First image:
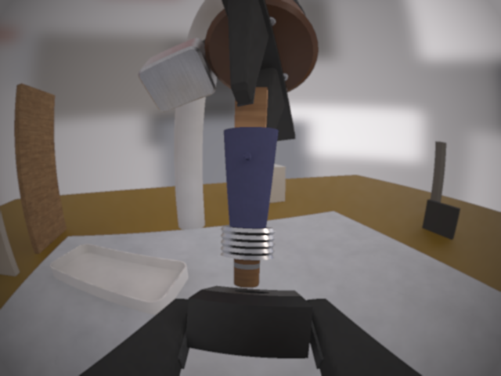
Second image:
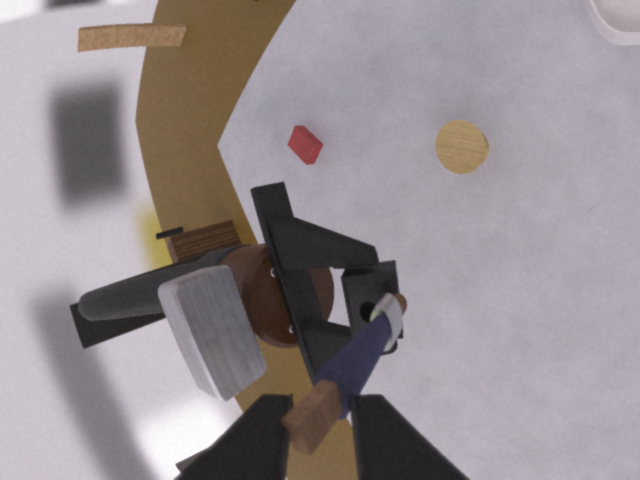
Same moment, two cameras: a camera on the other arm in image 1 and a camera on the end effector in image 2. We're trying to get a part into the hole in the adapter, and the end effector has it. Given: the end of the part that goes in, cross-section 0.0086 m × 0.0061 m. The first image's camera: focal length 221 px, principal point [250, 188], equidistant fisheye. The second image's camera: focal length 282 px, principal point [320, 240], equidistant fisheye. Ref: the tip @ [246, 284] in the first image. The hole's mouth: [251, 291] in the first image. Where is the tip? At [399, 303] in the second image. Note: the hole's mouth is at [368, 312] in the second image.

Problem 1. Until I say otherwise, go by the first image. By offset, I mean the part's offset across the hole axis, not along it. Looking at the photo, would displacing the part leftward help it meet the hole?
No
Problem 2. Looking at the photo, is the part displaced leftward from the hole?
Yes
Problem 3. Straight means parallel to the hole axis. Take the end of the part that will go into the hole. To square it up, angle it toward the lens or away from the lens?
Toward the lens
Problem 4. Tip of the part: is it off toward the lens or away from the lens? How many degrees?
Away from the lens, 19°
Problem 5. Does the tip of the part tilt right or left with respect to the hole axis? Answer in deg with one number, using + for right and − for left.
2
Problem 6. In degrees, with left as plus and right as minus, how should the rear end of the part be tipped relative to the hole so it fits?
-2°
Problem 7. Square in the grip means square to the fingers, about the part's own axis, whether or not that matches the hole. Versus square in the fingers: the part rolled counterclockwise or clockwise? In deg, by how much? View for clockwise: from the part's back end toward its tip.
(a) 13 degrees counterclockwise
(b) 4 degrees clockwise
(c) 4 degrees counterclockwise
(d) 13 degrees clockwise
a
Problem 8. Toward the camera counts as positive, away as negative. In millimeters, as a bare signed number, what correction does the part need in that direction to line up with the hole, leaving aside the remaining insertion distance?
13
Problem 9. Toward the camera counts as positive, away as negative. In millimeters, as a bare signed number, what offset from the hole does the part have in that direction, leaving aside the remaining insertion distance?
-13
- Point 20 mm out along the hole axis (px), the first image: [256, 222]
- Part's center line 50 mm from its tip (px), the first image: [250, 132]
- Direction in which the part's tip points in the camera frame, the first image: [-0.03, 1.00, -0.04]
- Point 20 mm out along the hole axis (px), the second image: [363, 340]
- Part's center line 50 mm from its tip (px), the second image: [333, 394]
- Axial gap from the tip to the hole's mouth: 1 mm
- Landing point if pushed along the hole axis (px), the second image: [399, 301]
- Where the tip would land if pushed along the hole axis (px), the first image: [246, 287]
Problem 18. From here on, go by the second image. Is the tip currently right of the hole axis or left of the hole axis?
Right
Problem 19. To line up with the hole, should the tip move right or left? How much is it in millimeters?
Left, 12 mm
